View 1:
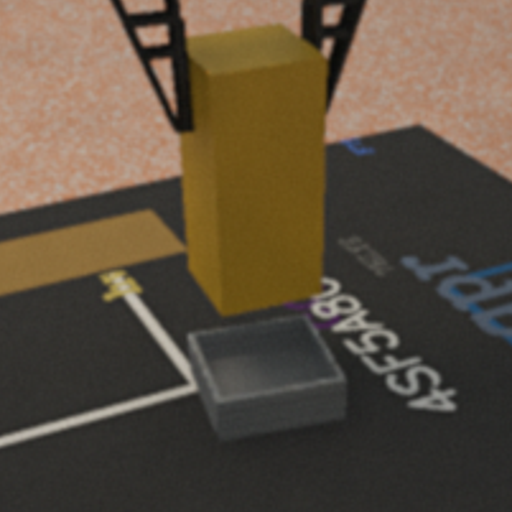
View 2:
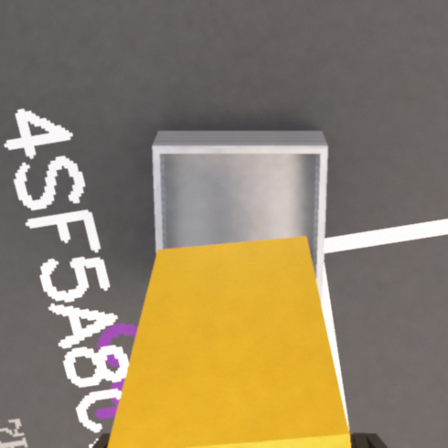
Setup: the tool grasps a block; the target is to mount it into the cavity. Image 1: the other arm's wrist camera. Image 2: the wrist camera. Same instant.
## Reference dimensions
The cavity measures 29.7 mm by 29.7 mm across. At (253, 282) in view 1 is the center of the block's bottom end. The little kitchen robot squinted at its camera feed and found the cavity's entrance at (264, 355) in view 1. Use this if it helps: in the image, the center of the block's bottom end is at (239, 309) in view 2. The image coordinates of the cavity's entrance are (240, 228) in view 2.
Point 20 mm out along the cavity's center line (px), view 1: (262, 282)
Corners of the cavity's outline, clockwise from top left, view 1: (193, 335), (303, 316), (339, 376), (221, 397)
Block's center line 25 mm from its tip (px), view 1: (251, 182)
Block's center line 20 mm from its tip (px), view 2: (239, 371)
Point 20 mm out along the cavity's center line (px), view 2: (240, 273)
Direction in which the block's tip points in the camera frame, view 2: [0.00, -0.30, 0.95]
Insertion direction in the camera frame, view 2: [0.00, -0.30, 0.95]
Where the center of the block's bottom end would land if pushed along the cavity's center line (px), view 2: (239, 272)
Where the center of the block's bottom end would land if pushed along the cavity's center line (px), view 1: (255, 336)

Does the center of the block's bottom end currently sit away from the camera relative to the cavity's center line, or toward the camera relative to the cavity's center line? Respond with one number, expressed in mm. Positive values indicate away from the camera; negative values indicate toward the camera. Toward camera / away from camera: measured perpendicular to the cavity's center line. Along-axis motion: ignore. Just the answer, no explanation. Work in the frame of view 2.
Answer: 9.1

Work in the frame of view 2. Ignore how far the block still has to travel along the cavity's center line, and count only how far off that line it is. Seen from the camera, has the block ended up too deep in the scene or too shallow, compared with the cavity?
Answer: Too deep

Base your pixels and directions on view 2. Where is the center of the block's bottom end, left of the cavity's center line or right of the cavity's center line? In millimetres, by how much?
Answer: 0.2 mm left

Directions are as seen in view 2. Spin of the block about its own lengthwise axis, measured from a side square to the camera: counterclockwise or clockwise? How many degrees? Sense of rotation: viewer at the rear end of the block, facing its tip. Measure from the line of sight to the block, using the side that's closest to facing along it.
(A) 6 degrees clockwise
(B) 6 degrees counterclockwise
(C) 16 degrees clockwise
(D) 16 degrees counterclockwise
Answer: B

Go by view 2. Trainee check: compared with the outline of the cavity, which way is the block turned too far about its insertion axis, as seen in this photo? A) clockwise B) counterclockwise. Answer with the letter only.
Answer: B

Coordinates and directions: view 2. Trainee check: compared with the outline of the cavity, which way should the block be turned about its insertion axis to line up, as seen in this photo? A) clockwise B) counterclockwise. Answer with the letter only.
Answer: A

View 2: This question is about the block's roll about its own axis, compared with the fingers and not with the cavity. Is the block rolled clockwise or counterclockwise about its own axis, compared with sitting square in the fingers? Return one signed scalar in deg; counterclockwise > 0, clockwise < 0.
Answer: 6
